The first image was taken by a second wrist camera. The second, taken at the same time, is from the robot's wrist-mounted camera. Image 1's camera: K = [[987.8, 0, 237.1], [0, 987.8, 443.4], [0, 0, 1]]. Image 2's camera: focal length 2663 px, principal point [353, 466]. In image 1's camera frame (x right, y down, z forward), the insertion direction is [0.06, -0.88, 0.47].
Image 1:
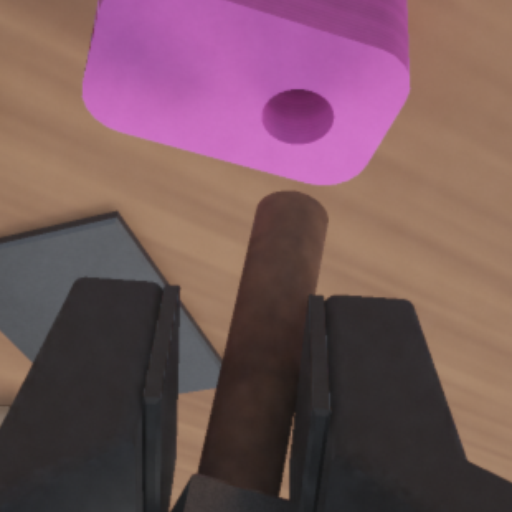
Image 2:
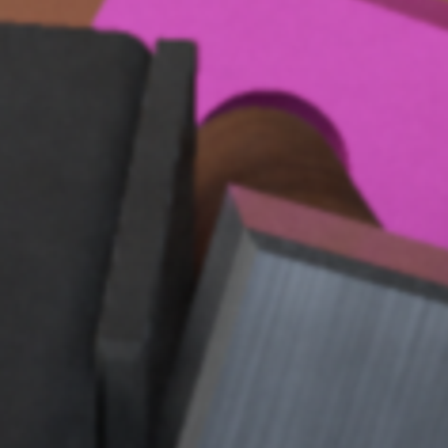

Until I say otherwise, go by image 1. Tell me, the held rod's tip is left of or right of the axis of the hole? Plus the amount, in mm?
0 mm

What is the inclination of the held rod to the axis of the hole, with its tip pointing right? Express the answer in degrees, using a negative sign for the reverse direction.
7.0

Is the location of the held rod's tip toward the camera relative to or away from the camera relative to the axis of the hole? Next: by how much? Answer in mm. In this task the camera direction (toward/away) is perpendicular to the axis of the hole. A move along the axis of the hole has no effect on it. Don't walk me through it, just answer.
1 mm away

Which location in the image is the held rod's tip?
[293, 211]

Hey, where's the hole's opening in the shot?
[297, 117]

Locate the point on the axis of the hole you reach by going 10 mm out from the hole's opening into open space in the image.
[295, 182]

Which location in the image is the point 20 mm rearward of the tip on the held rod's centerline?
[263, 360]

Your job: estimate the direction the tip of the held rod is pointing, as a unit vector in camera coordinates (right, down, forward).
[0.18, -0.87, 0.46]

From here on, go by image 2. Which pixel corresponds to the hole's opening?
[267, 172]

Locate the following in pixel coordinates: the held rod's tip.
[255, 194]

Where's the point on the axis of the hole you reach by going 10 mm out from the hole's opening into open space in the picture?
[257, 206]

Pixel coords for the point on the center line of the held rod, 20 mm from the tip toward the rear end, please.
[292, 280]

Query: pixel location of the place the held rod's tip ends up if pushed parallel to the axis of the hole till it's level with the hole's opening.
[268, 150]

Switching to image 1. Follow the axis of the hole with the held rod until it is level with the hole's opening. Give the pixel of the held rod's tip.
[296, 125]
